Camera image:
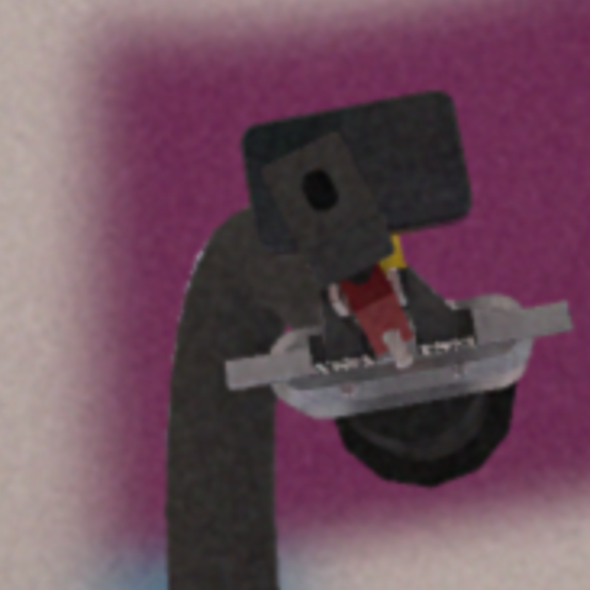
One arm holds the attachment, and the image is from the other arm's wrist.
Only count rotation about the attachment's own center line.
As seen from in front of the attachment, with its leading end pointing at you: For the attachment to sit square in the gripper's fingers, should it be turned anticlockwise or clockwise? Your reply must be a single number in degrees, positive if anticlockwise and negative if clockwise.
-18
